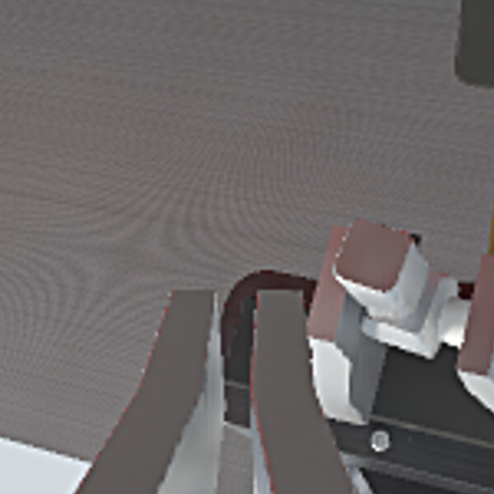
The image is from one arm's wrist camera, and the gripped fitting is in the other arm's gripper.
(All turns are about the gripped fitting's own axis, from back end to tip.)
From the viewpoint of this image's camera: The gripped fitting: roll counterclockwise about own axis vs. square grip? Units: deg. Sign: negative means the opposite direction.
-7
